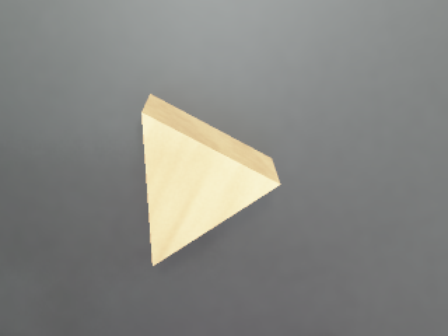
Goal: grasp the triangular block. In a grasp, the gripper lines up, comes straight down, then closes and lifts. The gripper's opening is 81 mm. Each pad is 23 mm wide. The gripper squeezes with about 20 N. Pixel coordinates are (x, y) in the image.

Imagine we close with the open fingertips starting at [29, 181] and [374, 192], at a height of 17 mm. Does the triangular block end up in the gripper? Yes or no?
Yes
